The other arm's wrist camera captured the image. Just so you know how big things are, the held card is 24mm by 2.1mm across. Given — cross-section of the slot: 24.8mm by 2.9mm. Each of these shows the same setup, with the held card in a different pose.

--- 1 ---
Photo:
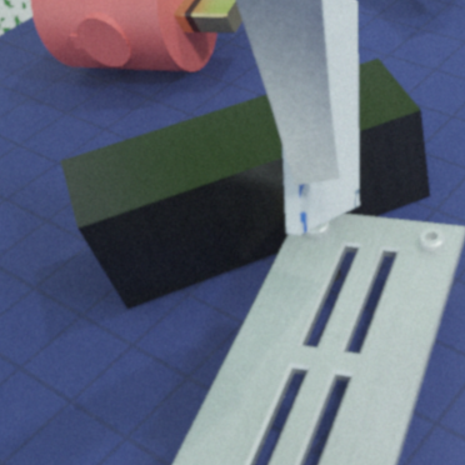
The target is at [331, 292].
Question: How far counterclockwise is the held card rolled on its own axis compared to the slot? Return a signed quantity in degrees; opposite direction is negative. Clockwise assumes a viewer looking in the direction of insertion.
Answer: -1
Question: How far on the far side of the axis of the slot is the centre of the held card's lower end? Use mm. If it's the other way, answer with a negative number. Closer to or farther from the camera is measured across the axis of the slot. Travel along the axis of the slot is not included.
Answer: -3.7
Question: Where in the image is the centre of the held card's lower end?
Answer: [326, 218]

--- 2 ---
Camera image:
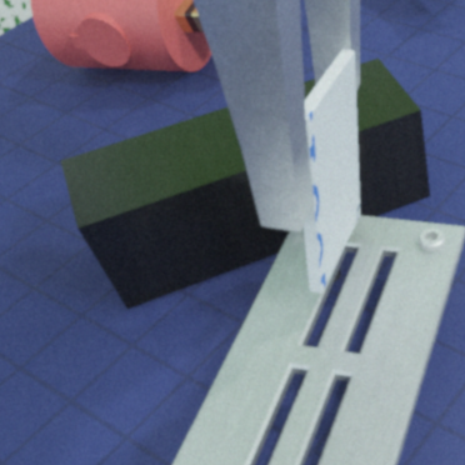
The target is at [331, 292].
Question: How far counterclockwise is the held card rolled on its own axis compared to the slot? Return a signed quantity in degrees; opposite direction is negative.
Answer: 2
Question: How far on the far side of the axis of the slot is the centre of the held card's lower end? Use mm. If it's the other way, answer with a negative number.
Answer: 5.1
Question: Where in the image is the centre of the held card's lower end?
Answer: [336, 251]

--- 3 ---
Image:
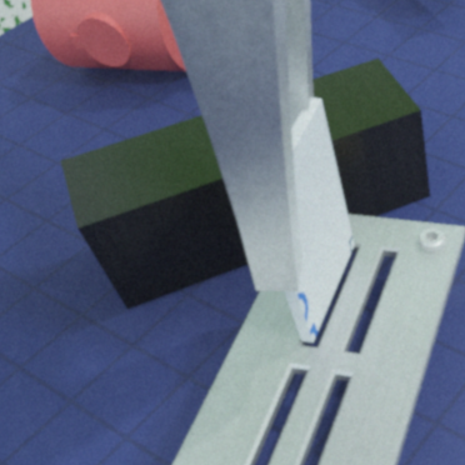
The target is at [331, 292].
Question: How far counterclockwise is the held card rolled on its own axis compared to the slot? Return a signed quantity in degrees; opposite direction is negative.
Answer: 0
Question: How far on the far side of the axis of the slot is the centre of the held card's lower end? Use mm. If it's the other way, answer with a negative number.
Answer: 0.2
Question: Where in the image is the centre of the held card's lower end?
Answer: [329, 291]
